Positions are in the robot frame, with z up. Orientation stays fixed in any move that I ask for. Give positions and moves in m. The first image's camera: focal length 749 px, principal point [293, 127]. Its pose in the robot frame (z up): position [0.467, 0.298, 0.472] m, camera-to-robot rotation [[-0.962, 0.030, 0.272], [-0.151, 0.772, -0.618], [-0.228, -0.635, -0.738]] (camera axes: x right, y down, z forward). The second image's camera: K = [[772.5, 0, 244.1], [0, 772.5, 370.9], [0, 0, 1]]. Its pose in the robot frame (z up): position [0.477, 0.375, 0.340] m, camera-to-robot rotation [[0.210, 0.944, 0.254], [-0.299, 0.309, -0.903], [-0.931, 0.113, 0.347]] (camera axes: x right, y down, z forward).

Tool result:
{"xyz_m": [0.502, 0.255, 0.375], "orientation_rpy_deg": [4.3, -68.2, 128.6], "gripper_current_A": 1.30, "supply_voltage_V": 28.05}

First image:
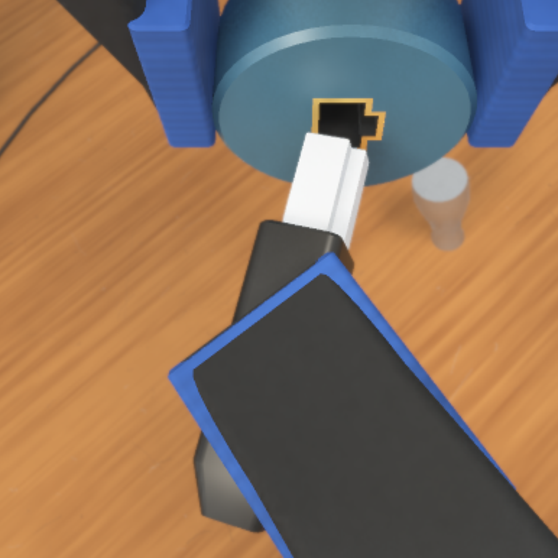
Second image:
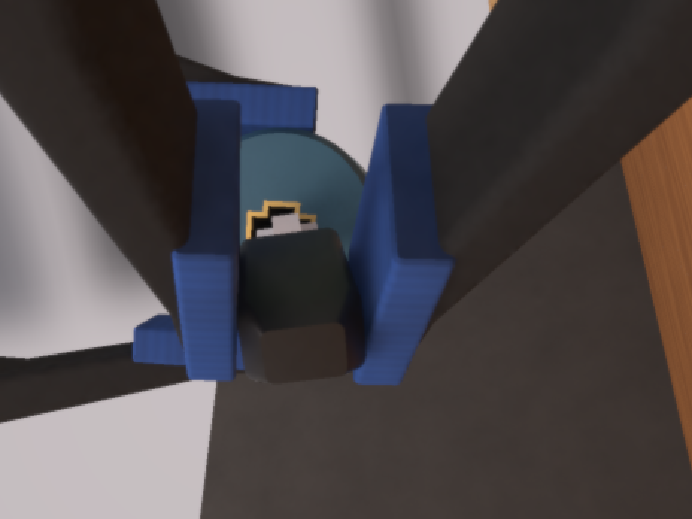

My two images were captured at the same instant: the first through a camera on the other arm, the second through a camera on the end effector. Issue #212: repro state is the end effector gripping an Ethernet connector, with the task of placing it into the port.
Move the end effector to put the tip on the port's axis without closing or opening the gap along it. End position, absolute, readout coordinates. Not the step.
[0.500, 0.255, 0.377]
